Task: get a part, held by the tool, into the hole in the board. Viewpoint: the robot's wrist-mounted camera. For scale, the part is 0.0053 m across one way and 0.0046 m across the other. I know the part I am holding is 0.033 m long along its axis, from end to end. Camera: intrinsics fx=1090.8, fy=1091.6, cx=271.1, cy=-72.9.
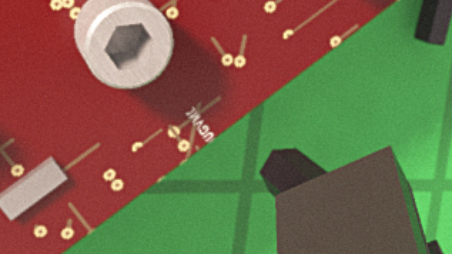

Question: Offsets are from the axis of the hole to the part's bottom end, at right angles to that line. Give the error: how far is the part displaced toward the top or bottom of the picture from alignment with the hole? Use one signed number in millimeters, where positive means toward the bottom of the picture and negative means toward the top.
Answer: +11 mm
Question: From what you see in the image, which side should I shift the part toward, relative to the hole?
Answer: The left
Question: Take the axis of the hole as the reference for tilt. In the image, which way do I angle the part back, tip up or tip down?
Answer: Tip up
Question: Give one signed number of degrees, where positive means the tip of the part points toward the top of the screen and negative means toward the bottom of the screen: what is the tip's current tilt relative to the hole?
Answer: -3
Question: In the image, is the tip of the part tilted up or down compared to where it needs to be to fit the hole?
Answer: down
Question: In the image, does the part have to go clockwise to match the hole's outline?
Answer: No.
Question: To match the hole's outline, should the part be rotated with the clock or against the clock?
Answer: against
